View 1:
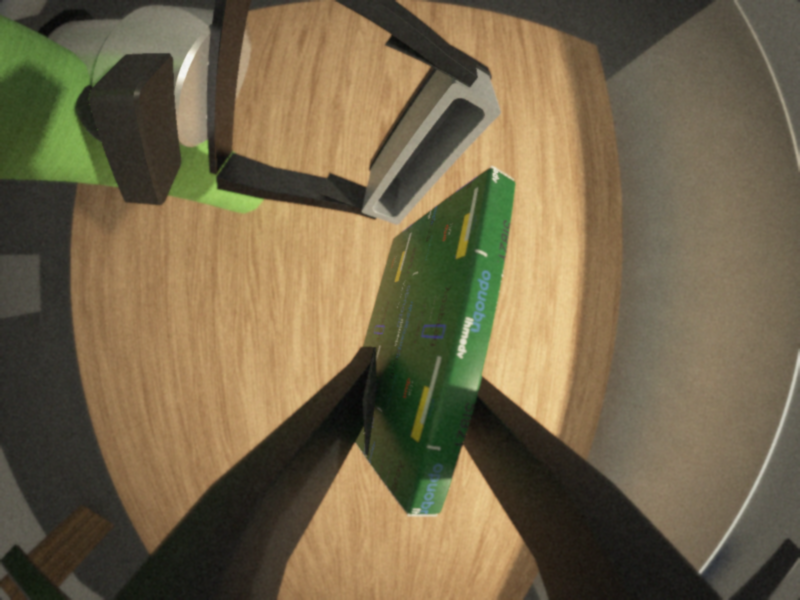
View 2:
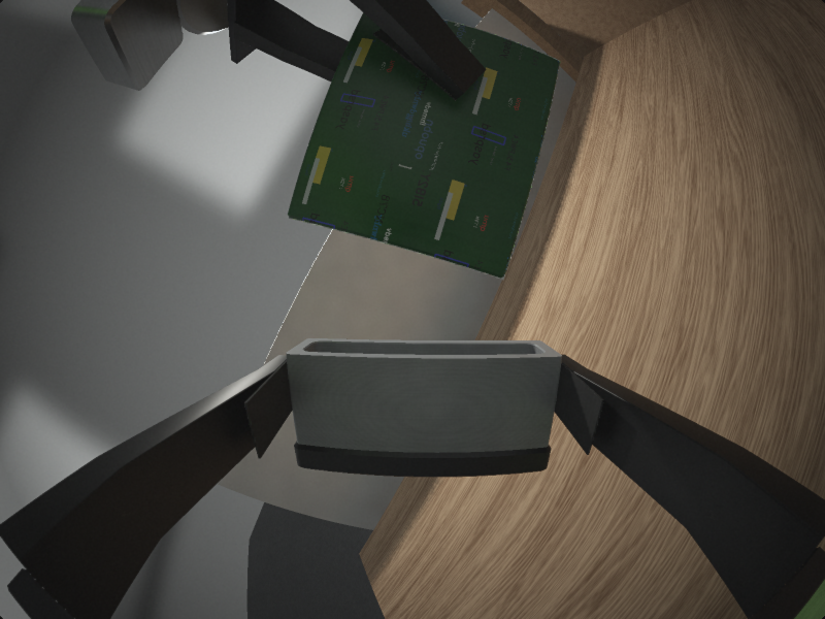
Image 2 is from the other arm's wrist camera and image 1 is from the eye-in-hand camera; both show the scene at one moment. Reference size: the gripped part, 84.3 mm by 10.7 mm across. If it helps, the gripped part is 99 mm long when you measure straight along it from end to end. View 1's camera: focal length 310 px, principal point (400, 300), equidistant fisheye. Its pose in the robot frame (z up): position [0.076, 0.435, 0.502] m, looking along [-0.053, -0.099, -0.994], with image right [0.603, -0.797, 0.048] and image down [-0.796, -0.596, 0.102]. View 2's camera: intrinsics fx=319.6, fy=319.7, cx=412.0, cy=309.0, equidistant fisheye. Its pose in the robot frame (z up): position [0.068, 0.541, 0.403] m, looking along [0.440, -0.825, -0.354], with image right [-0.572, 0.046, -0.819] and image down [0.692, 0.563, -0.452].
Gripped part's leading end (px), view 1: (439, 214)
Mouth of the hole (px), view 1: (419, 167)
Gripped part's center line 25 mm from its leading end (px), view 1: (425, 270)
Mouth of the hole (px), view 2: (424, 348)
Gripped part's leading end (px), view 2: (394, 246)
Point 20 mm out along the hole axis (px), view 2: (424, 294)
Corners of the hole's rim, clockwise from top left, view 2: (300, 350), (314, 340), (533, 342), (547, 353)
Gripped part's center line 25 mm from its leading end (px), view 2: (413, 182)
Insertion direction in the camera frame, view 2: [0.00, 0.99, 0.14]
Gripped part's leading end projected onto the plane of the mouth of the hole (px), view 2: (394, 345)
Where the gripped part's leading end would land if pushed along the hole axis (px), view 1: (439, 157)
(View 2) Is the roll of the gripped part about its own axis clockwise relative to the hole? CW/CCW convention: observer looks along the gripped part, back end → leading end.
No
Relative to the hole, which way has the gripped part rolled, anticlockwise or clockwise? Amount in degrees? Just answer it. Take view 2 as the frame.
3° anticlockwise
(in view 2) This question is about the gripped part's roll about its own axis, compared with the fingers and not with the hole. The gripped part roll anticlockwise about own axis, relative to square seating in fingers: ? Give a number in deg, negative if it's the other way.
-21
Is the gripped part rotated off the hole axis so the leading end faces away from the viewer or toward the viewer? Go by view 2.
Away
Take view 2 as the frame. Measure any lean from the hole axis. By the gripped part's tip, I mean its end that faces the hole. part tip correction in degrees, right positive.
16
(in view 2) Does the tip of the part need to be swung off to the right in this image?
Yes.
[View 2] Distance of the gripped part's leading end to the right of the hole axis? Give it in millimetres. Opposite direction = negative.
-11.0
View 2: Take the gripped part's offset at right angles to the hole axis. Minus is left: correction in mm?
11.0 mm
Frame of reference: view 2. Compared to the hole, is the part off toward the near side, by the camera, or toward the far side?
Toward the far side, 5.0 mm.
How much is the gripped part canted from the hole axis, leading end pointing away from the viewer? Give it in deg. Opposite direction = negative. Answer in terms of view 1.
-13
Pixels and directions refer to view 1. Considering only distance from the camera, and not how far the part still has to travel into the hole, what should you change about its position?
Move it farther from the camera
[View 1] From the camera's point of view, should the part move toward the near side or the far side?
Toward the far side.
